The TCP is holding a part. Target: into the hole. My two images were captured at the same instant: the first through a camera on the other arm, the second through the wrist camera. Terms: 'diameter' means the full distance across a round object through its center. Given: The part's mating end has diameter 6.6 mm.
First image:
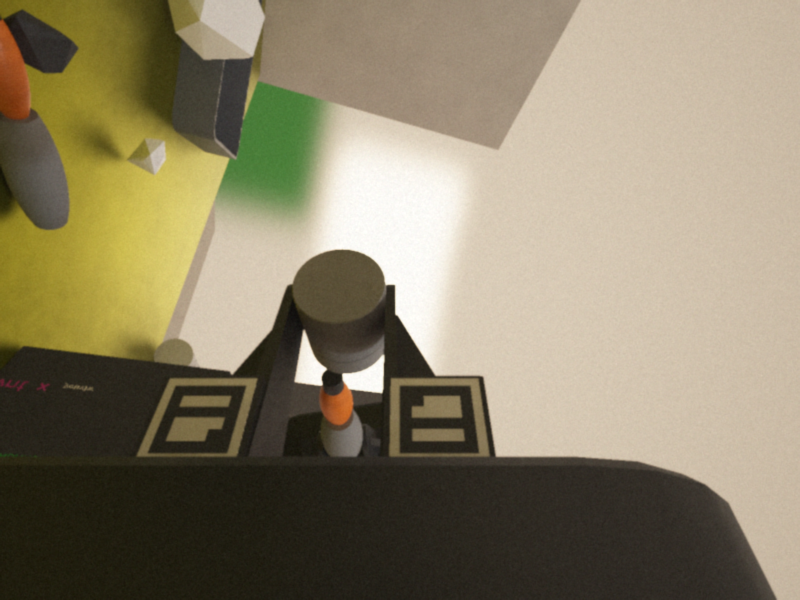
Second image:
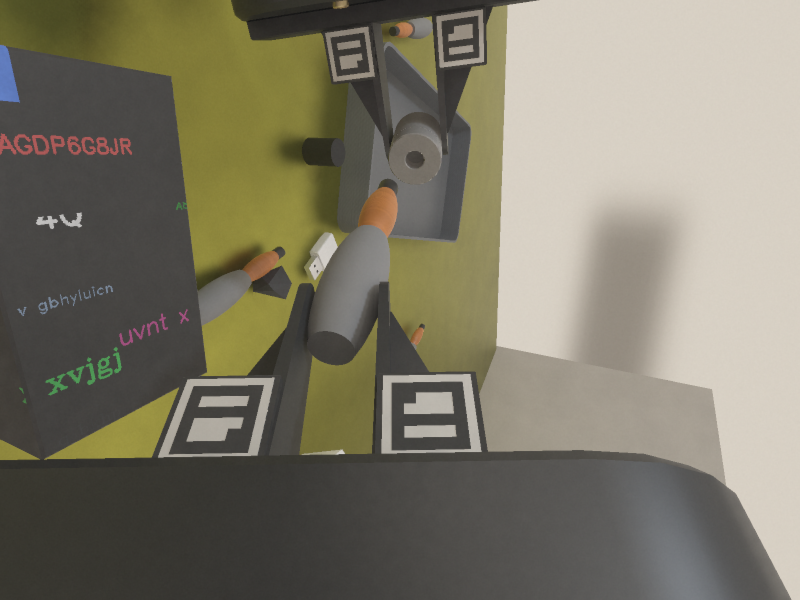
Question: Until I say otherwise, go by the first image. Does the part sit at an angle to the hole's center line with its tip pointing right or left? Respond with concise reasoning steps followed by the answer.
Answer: Tip at (332, 377)
50 mm back along its center line: (341, 432)
If it were straight, that would be at (348, 431)
The difference has a component of 6.3 px left
At about 2.61 px/mm, that's 6.3 / 2.61 = 2.4 mm
Its back end leans asin(2.4 / 50) = 3° that way, so its tip points right
Answer: right
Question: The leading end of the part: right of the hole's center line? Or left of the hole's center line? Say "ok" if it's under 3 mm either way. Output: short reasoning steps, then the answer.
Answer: Tip at (332, 377), hole at (349, 339)
Gap along the axis ≈ 21.9 mm
Pushed straight in, it lands at (321, 340)
Its miss has a component of 27.8 px left
Scale that way ≈ 3.93 px/mm
Offset = 27.8 / 3.93 = 7.1 mm
Answer: left
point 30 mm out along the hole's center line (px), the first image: (358, 386)
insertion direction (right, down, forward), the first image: [0.00, -0.57, -0.82]
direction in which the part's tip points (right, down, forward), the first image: [0.05, -0.57, -0.82]
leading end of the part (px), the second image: (388, 187)
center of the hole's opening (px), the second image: (414, 160)
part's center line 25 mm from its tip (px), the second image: (374, 225)
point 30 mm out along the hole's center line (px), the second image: (408, 198)
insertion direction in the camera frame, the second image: [0.09, -0.64, 0.76]
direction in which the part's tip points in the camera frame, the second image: [0.14, -0.64, 0.75]
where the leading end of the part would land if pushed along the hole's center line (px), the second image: (395, 161)
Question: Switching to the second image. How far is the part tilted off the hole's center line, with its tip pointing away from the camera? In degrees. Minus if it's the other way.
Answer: -1
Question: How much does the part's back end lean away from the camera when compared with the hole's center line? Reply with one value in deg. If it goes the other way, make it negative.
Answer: 1
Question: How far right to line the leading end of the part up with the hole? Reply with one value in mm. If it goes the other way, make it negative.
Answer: 7.0
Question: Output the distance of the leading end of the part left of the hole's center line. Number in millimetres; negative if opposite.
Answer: 7.0
